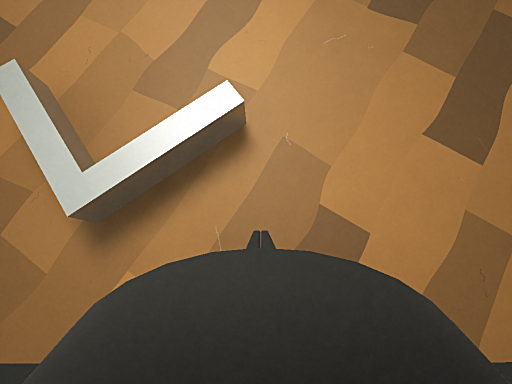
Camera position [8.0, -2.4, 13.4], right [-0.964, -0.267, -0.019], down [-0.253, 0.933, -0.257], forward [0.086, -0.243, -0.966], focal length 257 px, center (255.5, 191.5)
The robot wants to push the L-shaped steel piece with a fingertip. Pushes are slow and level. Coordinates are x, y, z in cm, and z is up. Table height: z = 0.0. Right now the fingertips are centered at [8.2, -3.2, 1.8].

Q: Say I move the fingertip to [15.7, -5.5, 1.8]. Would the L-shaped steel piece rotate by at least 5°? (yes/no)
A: no

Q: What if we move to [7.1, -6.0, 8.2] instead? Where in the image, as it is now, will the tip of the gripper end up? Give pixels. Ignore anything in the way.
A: [342, 114]
